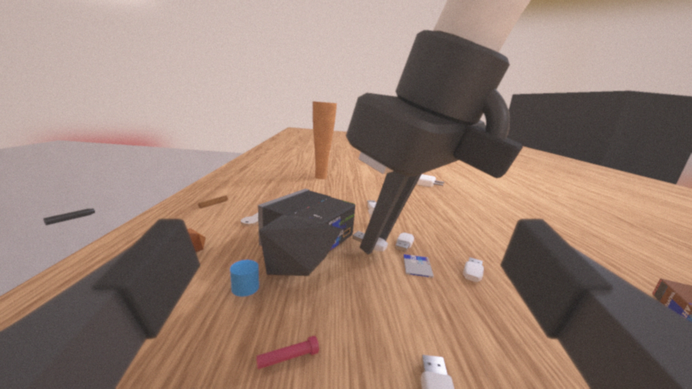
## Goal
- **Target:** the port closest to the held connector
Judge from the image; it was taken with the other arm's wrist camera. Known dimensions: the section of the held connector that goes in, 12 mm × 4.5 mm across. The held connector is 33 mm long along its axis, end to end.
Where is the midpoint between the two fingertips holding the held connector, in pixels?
(371, 246)
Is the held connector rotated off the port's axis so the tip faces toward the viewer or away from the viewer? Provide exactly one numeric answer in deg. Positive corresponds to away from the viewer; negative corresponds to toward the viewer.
-3.7
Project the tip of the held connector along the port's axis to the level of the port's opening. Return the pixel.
(346, 231)
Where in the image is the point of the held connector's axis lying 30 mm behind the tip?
(382, 246)
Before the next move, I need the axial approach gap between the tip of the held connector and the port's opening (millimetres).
10.0 mm
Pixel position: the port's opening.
(346, 232)
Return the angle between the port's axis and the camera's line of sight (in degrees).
64.7 degrees
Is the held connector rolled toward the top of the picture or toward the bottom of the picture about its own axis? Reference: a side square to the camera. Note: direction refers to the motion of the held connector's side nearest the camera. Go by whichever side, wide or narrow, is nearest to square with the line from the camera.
down
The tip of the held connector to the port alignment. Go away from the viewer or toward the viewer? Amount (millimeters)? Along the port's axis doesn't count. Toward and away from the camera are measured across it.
Unclear from this view: somewhere between 6.0 mm toward and 4.0 mm away. A closer look or another angle would help.
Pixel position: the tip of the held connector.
(355, 234)
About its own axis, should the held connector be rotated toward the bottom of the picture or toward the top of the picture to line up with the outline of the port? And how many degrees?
Hard to tell from this view: somewhere between 9.0 degrees up and 30.0 degrees down. I'd look again from closer, or from another side.
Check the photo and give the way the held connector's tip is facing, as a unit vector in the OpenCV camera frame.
[-0.86, -0.31, 0.41]
